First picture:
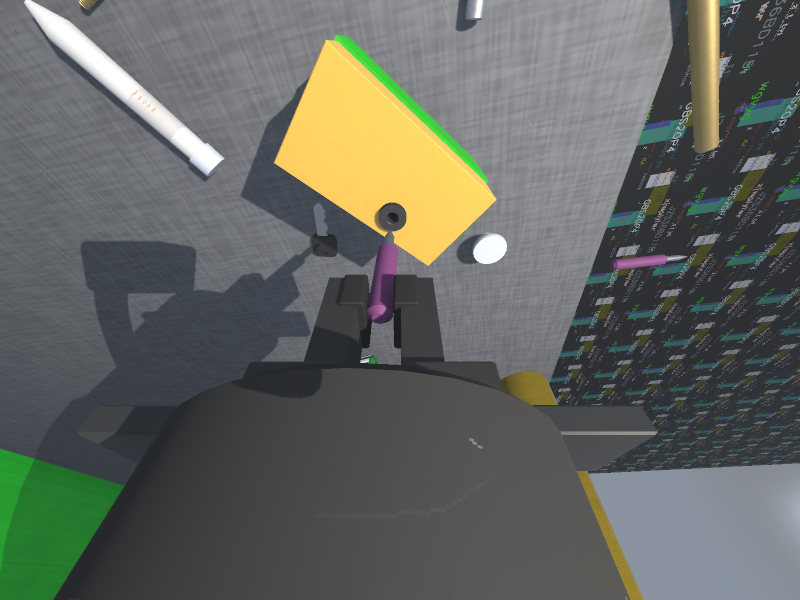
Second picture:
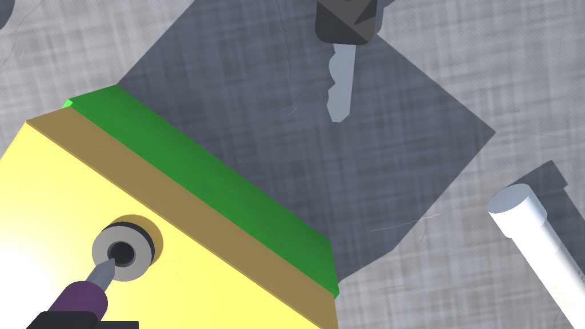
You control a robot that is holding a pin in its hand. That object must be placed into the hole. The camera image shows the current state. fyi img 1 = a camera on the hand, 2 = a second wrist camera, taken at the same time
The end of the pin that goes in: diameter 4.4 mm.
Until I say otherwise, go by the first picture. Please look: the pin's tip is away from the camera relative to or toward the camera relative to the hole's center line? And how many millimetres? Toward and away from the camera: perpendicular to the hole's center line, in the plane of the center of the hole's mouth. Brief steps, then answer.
The first picture: tip at (390,230), hole at (392,218)
The second picture: tip at (113,259), hole at (121,254)
Let g be the gap along the axis, d the offset away from the first picture's camera, and s the offset to the right in the first picture
s ≈ -0.7 mm
In the first picture it looks 5.5 mm out along the axis: 0.44 g + 0.9 d = 5.5
In the second picture it looks 1.9 mm out along the axis: 0.48 g - 0.72 d + 0.5 s = 1.9
Solving: g = 8.0 mm, d = 2.2 mm
So: Away, 2.2 mm

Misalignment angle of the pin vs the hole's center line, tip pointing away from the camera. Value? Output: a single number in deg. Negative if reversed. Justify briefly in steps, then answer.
Tip at (390,230)
50 mm back along its center line: (381,301)
If it were straight, that would be at (386,302)
The difference has a component of 0.9 px toward the camera
At about 2.12 px/mm, that's 0.9 / 2.12 = 0.4 mm
Its back end leans asin(0.4 / 50) = 0° that way
So: 0

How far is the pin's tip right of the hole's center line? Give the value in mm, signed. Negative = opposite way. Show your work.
Tip at (390,230), hole at (392,218)
Gap along the axis ≈ 7.9 mm
Pushed straight in, it lands at (390,222)
Its miss has a component of 1.3 px left
Scale that way ≈ 2.02 px/mm
Offset = 1.3 / 2.02 = 0.6 mm
So: -0.6

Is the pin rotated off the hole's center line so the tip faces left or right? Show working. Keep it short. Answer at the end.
Tip at (390,230)
50 mm back along its center line: (381,301)
If it were straight, that would be at (386,302)
The difference has a component of 5.3 px left
At about 2.94 px/mm, that's 5.3 / 2.94 = 1.8 mm
Its back end leans asin(1.8 / 50) = 2° that way, so its tip points right
So: Right
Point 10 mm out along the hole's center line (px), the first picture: (391,228)
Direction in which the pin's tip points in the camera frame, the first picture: [0.04, -0.67, 0.74]
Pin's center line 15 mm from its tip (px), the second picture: (90,292)
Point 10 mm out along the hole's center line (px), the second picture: (107,273)
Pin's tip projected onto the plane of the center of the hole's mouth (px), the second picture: (124,245)

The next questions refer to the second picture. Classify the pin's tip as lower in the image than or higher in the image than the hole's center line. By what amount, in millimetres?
Higher, 2.2 mm

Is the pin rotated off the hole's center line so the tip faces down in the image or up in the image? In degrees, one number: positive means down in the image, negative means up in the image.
-1
